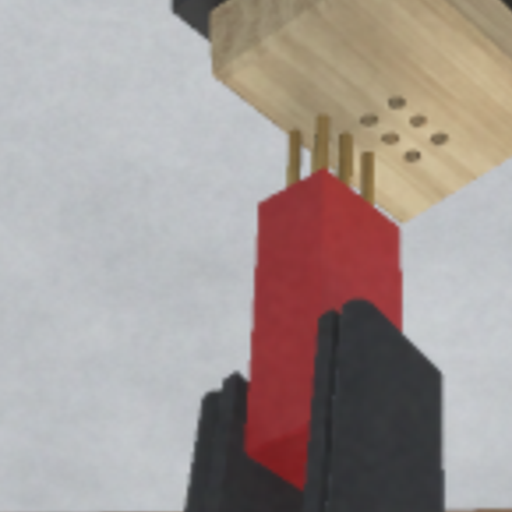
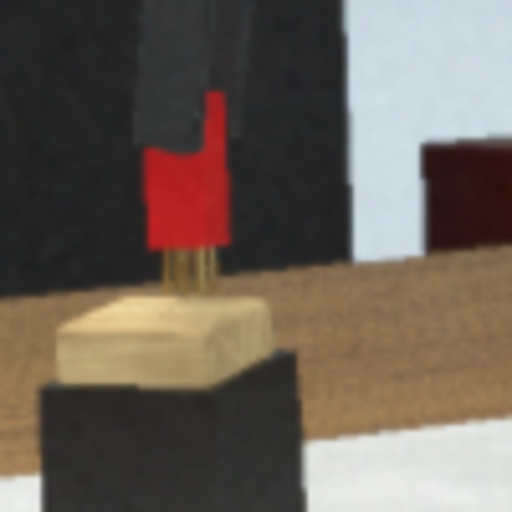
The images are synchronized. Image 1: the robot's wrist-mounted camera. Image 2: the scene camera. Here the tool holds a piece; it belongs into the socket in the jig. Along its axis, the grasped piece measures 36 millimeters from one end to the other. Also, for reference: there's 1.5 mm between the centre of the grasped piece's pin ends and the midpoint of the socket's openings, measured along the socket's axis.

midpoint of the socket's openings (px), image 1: (404, 131)
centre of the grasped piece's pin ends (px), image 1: (331, 144)
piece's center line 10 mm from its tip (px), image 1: (330, 226)
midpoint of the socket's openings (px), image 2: (151, 309)
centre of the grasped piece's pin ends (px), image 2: (191, 294)
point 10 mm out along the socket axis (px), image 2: (146, 253)
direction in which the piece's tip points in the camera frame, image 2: [0.04, 1.00, 0.01]
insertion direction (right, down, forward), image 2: [0.08, 0.99, 0.09]
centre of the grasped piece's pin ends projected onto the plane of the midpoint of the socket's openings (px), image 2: (192, 302)
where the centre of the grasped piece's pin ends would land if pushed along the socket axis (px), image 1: (330, 133)
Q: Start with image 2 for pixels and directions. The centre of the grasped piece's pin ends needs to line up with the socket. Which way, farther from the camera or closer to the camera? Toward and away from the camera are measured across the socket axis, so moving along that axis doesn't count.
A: closer
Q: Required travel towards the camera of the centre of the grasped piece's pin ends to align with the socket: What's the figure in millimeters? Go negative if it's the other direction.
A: 2
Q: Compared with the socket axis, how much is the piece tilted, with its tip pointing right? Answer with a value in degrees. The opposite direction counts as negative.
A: -3
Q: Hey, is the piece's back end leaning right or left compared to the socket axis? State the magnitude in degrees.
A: 3° right
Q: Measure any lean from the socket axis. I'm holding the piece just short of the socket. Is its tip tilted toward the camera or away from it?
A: Toward the camera.
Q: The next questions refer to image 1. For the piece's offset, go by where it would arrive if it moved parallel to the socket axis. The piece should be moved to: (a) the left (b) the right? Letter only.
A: b
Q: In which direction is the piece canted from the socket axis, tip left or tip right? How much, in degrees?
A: 5° right
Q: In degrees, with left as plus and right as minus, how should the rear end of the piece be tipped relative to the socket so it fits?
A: -5°
